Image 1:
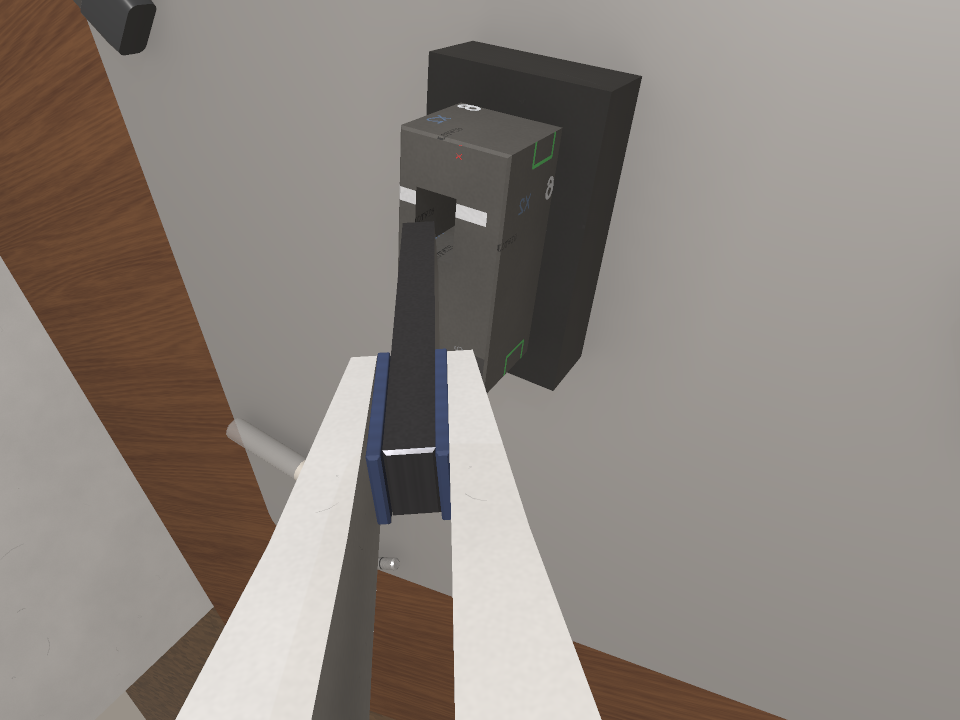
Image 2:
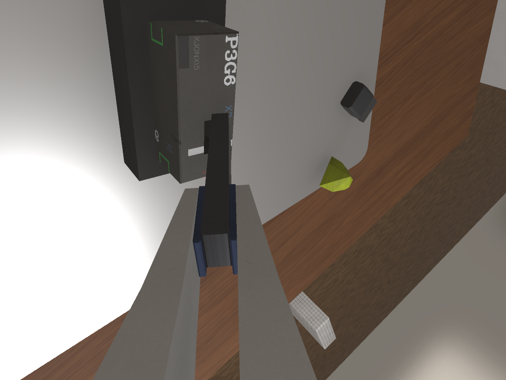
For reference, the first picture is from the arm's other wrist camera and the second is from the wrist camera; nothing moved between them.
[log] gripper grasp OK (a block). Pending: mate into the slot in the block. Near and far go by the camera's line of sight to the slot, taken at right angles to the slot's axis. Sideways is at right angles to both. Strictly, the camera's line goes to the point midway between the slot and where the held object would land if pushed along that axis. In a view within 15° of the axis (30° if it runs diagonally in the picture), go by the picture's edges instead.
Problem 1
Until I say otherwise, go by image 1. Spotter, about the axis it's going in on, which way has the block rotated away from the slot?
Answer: Counterclockwise
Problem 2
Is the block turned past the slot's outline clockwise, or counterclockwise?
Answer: counterclockwise
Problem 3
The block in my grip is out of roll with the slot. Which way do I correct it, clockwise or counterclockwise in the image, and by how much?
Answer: Clockwise, by 7.4°.
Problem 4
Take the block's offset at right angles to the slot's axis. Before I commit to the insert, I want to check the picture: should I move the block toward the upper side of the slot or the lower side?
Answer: Move it toward the upper side in the picture.
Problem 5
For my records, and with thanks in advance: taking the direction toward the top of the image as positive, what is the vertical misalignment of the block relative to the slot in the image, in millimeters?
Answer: -2.6 mm
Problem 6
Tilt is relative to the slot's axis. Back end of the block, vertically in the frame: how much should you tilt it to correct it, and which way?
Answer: 20.3°, up
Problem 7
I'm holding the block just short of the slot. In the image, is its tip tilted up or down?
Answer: Up
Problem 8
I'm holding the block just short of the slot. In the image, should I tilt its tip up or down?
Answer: Down
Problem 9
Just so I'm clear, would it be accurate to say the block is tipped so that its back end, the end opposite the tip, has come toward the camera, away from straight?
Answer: Yes
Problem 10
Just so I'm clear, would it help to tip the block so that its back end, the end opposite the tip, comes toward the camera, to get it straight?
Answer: No
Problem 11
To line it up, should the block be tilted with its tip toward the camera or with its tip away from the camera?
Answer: Tilt it 26.2° with its tip toward the camera.
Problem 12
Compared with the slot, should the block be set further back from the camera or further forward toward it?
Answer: Further forward
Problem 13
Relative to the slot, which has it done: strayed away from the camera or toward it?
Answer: away
